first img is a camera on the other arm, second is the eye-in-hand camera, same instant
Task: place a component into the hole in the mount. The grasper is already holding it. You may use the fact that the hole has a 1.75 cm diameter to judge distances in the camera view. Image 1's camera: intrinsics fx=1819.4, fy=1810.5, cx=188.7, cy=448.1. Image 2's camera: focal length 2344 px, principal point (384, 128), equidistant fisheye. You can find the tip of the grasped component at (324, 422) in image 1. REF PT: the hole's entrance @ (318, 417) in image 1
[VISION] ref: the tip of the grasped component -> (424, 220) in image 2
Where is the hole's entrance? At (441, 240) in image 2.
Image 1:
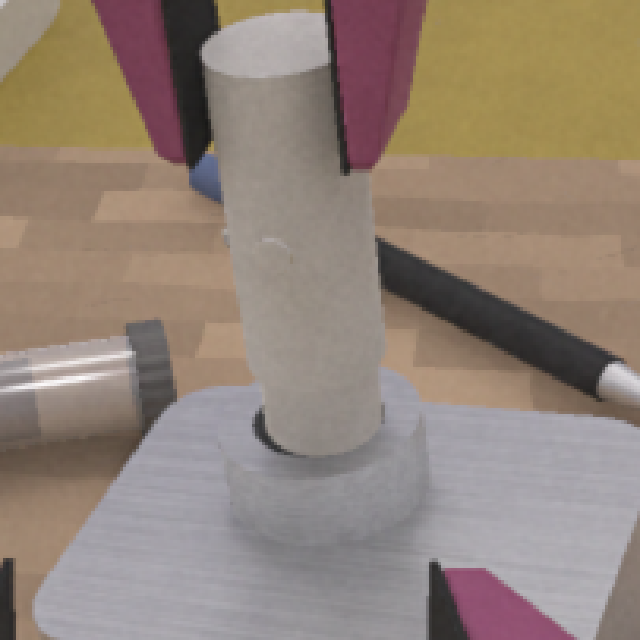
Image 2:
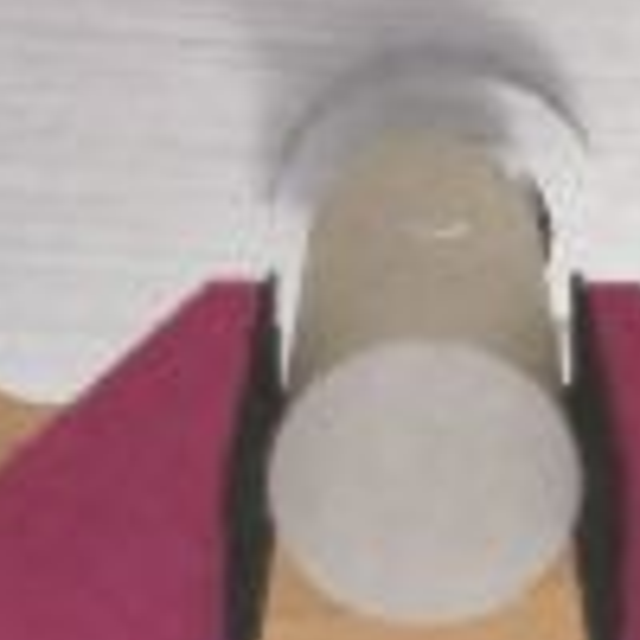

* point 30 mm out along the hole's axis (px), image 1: (285, 217)
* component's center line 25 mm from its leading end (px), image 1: (304, 257)
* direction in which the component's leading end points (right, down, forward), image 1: [0.14, 0.80, 0.58]
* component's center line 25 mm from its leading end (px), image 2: (424, 325)
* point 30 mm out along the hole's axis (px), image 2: (460, 372)
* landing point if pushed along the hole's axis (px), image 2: (424, 219)
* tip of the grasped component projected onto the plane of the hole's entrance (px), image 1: (325, 425)

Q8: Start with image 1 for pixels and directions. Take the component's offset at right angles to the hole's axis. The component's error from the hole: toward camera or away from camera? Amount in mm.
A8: Toward camera, 2 mm.

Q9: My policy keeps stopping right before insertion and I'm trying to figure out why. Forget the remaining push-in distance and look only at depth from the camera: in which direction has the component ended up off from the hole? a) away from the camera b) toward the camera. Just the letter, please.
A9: b

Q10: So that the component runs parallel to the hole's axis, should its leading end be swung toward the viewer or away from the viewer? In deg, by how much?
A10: 0.9° toward

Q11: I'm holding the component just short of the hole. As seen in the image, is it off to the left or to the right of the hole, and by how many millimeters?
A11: To the right, 1 mm

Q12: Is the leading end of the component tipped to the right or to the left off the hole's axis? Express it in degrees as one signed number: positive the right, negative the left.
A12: -1.9
